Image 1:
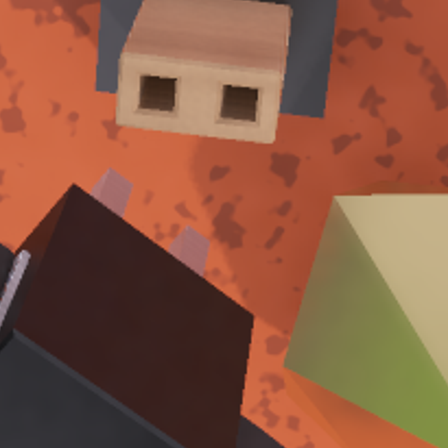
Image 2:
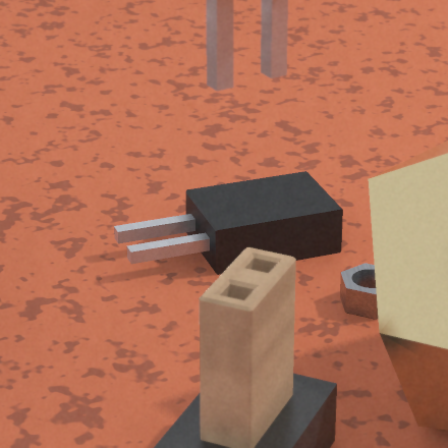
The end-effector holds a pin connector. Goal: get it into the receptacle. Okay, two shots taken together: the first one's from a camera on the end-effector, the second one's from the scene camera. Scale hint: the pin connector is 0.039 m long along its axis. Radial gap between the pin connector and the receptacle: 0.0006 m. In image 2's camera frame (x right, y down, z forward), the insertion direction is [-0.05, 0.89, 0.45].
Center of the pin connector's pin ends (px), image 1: x=151, y=214
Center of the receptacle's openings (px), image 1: x=197, y=99
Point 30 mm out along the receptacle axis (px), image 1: x=164, y=221
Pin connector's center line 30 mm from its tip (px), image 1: x=101, y=387
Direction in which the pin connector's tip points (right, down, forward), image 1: [-0.03, -0.42, 0.91]
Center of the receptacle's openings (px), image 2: x=248, y=276
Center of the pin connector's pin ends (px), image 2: x=247, y=79
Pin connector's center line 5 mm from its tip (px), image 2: x=247, y=42
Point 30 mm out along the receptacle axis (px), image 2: x=250, y=68
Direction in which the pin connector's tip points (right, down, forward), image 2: [-0.05, 0.89, 0.45]
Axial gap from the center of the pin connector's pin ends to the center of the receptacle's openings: 28.9 mm
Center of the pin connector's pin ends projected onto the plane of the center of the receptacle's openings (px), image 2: x=245, y=280
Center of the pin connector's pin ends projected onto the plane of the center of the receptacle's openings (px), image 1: x=185, y=99

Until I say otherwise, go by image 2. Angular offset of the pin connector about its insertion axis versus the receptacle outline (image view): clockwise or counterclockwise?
clockwise

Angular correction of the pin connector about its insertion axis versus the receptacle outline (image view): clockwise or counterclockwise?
counterclockwise

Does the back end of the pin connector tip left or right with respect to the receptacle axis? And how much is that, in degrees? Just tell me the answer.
0°

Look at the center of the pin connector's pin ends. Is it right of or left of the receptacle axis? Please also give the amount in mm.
Left, 0.4 mm

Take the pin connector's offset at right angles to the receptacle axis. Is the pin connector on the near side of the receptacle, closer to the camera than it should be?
Yes

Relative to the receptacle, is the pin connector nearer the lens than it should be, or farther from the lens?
Nearer

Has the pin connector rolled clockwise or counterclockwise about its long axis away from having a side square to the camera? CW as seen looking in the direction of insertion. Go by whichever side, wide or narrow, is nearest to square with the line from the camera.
Counterclockwise
